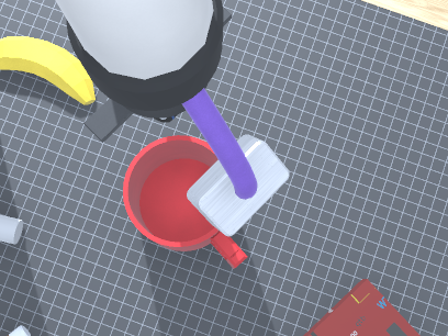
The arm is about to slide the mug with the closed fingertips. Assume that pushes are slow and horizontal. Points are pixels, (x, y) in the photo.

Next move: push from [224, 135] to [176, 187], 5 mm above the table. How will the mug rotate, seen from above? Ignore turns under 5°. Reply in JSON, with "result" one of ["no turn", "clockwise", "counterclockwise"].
{"result": "counterclockwise"}
